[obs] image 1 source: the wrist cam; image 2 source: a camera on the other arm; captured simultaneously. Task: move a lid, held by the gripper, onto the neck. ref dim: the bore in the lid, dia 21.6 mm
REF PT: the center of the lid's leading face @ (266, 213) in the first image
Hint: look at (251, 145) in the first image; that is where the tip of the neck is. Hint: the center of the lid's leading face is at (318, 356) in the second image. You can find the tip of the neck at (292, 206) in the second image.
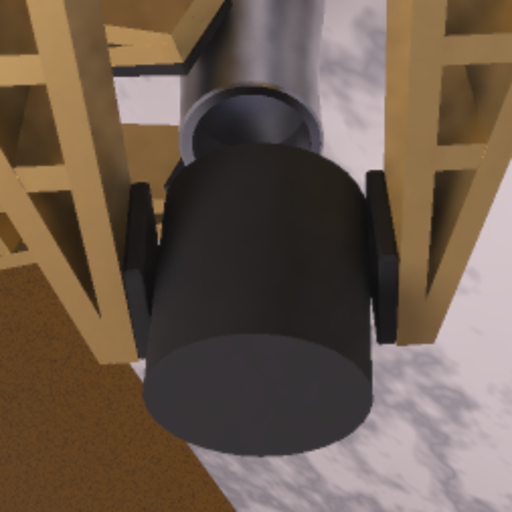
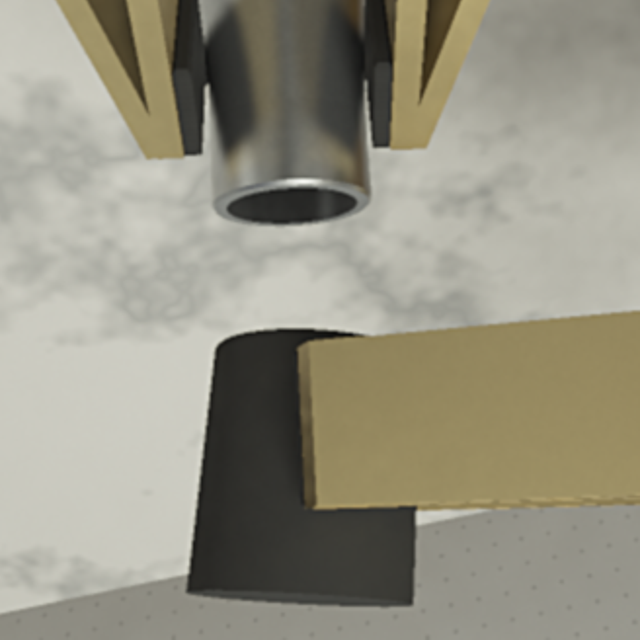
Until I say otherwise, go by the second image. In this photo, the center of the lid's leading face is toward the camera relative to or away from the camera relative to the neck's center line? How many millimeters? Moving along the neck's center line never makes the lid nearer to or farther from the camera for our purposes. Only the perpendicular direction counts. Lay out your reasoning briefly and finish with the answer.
The second image: leading end at (318, 356), neck at (292, 206)
The first image: leading end at (266, 213), neck at (251, 145)
Let g be the gap along the axis, d the offset away from the second image's camera, and s the offset to the right in the second image
s ≈ 2.3 mm
In the second image it looks 18.6 mm out along the axis: 0.96 g + 0.28 d = 18.6
In the first image it looks 1.6 mm across the axis (right is positive): 0.95 d - 0.3 s = 1.6
Solving: g = 18.7 mm, d = 2.4 mm
So: Away, 2.4 mm

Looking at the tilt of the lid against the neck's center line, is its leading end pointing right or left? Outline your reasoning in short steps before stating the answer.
Leading end at (318, 356)
20 mm back along its center line: (305, 526)
If it were straight, that would be at (327, 527)
The difference has a component of 21.9 px left
At about 8.61 px/mm, that's 21.9 / 8.61 = 2.5 mm
Its back end leans asin(2.5 / 20) = 7° that way, so its leading end points right
So: Right

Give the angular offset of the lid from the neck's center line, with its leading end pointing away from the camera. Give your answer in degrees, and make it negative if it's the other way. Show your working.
If it were straight, the lid would be seen about 82° from end-on
It's seen about 76° from end-on
Its back end leans 82 - 76 = 6° toward the camera, so its leading end points away from the camera
So: 6

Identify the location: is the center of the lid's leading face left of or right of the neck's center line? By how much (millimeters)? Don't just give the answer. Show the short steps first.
Leading end at (318, 356), neck at (292, 206)
Gap along the axis ≈ 18.7 mm
Pushed straight on, it lands at (311, 210)
Its miss has a component of 18.4 px right
Scale that way ≈ 7.84 px/mm
Offset = 18.4 / 7.84 = 2.3 mm
So: Right, 2.3 mm
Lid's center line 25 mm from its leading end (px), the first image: (259, 379)
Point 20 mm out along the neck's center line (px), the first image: (255, 238)
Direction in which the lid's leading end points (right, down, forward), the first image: [-0.02, -0.80, 0.60]
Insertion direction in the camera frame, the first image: [-0.09, -0.70, 0.71]
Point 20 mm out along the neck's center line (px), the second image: (299, 365)
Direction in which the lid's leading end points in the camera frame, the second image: [0.05, -0.90, 0.43]
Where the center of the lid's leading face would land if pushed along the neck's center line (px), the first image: (262, 127)

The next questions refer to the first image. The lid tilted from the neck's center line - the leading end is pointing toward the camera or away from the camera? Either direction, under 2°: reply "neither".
Toward

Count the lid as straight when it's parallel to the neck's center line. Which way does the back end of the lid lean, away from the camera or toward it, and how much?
Away from the camera, 9 degrees.
